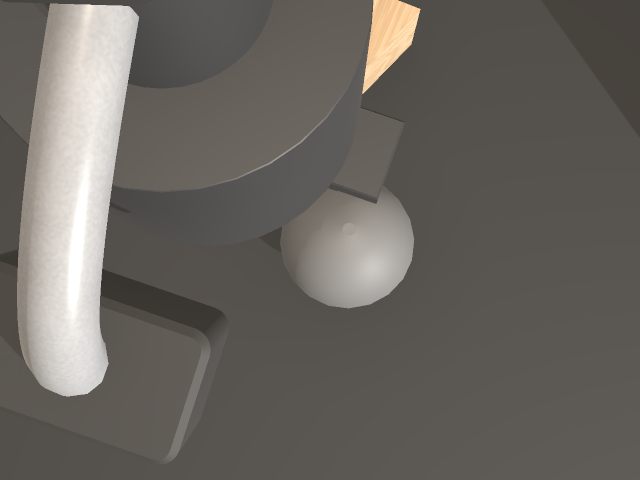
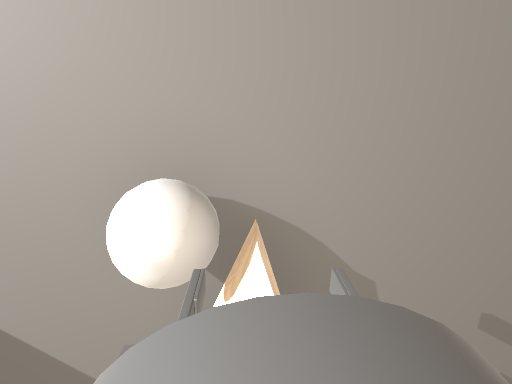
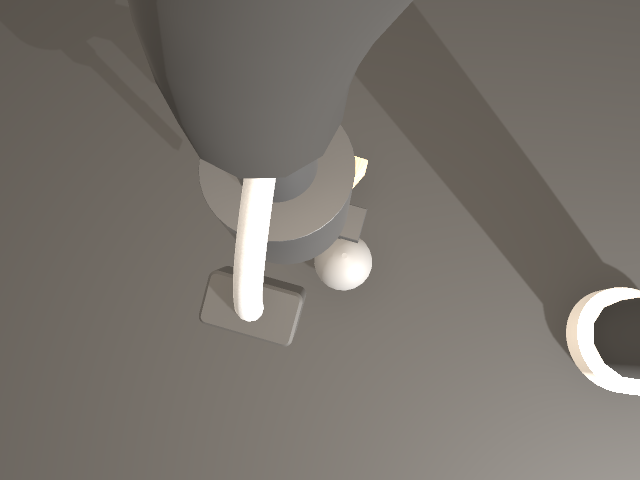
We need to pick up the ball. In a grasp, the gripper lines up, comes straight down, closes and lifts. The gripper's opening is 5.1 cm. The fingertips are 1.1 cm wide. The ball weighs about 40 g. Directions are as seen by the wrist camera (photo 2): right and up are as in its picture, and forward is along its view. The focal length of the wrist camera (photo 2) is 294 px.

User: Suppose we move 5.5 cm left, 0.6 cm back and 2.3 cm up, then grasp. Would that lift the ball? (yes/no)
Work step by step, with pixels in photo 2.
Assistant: Open fingertips: (60, 224) and (193, 224)
Their height above the table: 4.6 cm
Way in: clear.
The fingers overlap it by 0.3 cm from their tips.
They meet a corner or a slope.
That's too steep for friction to hold.
Answer: no

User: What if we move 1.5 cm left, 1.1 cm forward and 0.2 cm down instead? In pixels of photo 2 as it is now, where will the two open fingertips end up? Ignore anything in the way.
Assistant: (176, 277) and (291, 277)

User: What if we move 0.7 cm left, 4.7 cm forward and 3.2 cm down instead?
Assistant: (207, 311) and (297, 311)

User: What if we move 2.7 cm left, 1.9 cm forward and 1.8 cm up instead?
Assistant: (154, 229) and (263, 230)

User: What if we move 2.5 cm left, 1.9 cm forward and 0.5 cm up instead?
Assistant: (159, 256) and (267, 256)
